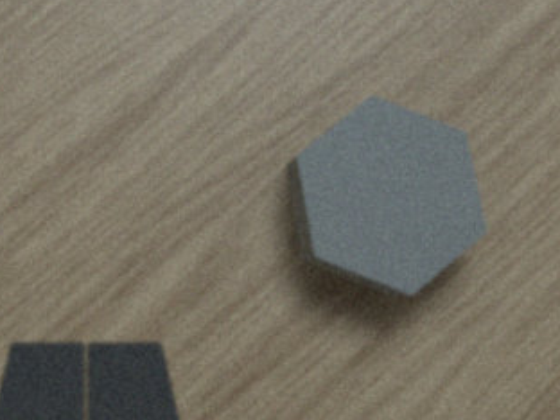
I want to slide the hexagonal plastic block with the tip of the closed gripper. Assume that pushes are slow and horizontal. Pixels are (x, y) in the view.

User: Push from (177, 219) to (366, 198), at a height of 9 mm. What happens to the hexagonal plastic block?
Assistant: It slides along with almost no turn.
